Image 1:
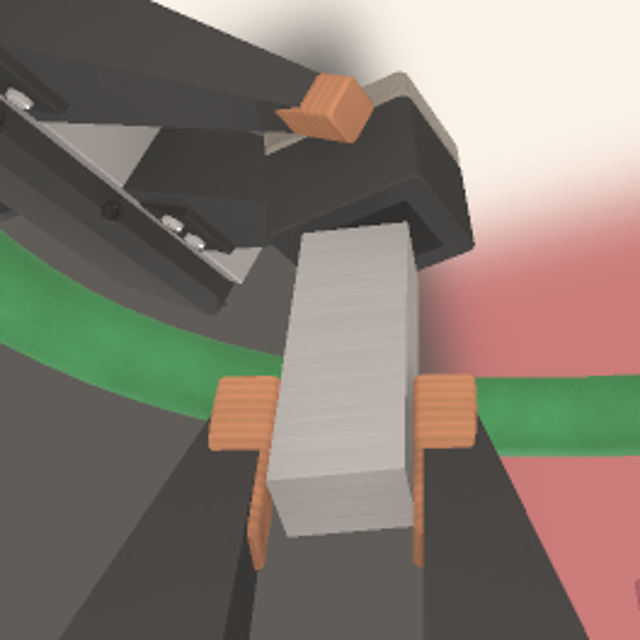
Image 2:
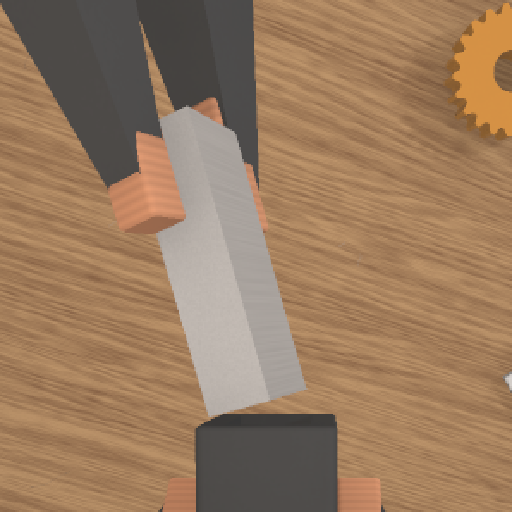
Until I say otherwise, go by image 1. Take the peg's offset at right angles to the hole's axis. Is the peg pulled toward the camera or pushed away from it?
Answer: pulled
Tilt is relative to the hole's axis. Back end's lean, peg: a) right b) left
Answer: b
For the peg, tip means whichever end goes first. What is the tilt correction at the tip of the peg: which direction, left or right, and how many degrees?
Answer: Left, 6°
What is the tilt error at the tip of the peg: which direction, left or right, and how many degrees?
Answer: Right, 6°
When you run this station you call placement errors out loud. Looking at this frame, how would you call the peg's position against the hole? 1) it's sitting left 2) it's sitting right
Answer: 1
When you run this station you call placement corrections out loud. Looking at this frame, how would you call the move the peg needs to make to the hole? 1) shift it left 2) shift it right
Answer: 2
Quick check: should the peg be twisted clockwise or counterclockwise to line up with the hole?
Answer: counterclockwise
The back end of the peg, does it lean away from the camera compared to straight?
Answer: No
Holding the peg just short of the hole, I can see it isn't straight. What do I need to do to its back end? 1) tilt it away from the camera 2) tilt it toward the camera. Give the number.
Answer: 1
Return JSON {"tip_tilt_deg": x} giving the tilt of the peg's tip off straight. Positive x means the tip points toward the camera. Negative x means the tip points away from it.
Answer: {"tip_tilt_deg": -14}
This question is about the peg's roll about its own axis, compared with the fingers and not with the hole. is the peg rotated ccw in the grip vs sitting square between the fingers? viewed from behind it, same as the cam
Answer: yes
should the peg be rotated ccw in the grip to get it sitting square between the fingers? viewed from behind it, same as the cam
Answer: no
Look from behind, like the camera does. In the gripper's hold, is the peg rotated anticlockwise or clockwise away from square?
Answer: It's rotated anticlockwise by 7 degrees.
